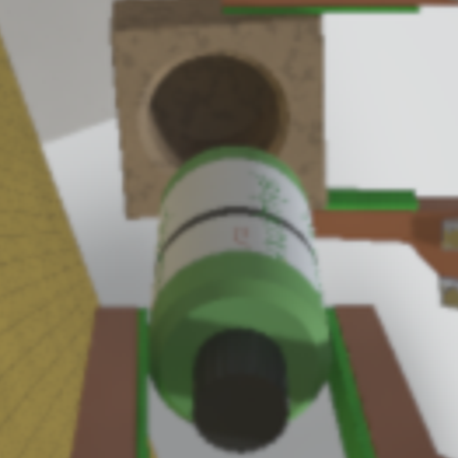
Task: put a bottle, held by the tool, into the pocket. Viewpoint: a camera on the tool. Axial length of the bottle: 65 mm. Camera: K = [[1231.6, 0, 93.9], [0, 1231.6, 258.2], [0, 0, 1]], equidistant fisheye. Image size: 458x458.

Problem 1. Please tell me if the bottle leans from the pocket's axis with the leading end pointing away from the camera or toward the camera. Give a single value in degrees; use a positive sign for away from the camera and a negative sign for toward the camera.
0

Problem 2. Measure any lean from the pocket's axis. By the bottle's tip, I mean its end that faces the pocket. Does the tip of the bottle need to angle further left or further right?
Further left

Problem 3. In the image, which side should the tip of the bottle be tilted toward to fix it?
Left

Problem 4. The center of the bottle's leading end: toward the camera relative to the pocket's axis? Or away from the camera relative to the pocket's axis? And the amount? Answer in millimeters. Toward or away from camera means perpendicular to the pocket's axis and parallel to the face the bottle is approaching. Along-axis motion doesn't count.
1.1 mm away

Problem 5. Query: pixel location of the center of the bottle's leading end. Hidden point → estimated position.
(233, 210)

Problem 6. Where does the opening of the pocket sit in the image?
(214, 120)

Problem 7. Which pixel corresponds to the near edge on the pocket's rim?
(204, 57)

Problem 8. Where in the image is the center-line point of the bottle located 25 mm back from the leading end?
(236, 275)

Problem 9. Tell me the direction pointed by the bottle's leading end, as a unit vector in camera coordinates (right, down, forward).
[0.08, -0.46, 0.88]

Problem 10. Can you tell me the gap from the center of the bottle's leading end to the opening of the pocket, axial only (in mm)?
44.9

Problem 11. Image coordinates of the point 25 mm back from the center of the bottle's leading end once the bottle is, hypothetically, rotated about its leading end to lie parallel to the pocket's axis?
(243, 274)

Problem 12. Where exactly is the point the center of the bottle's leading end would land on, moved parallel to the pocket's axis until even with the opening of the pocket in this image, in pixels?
(220, 124)
